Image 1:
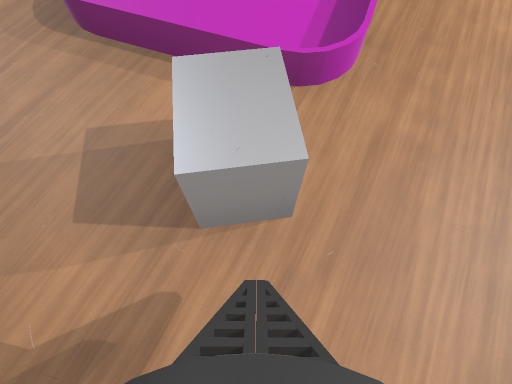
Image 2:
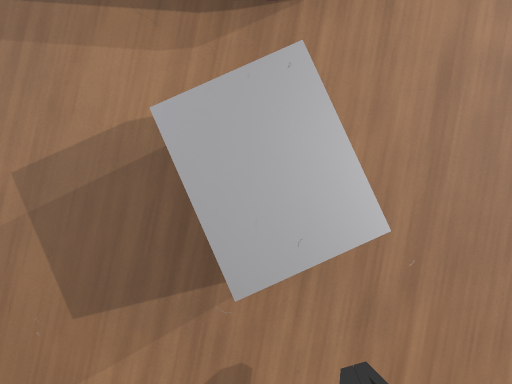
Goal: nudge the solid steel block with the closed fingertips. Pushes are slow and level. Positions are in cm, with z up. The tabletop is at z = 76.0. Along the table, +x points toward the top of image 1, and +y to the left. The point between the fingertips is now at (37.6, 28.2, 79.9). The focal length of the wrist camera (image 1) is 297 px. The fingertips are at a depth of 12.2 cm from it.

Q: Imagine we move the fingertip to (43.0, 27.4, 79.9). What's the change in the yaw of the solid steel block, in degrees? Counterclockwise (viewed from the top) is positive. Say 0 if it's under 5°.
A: 8

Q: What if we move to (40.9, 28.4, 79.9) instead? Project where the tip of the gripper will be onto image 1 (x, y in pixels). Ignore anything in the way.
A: (252, 211)

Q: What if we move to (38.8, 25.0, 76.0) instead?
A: (314, 275)

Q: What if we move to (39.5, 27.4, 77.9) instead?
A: (272, 253)
